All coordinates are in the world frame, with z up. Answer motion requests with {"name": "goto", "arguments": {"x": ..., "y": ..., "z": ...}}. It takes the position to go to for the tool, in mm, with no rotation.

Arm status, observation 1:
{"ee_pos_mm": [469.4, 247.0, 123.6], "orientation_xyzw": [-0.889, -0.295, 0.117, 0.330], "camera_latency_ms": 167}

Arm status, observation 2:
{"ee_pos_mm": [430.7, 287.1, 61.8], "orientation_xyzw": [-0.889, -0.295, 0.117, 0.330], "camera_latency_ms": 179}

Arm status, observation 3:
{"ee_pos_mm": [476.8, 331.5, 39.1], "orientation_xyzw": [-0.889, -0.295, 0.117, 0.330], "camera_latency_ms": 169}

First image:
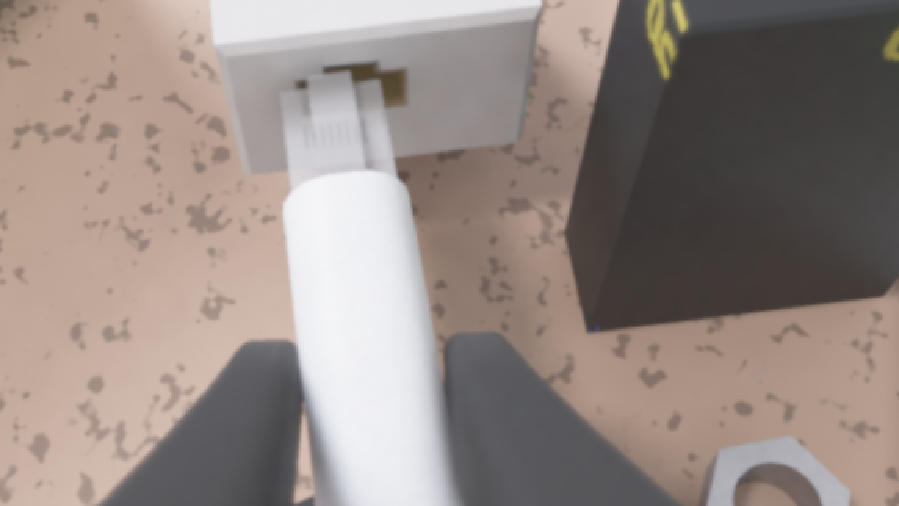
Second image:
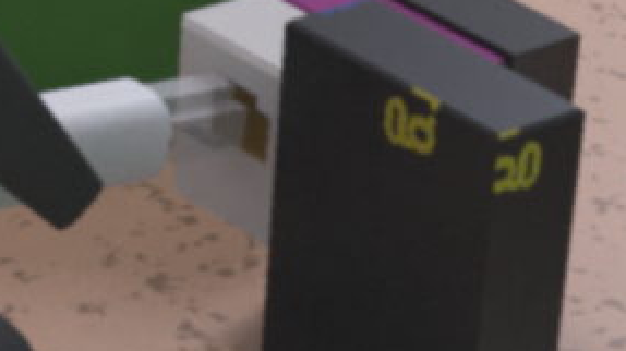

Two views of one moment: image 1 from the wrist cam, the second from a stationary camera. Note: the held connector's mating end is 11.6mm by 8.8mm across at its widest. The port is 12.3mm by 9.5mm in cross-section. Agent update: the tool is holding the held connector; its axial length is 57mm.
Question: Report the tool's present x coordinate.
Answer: 476.8
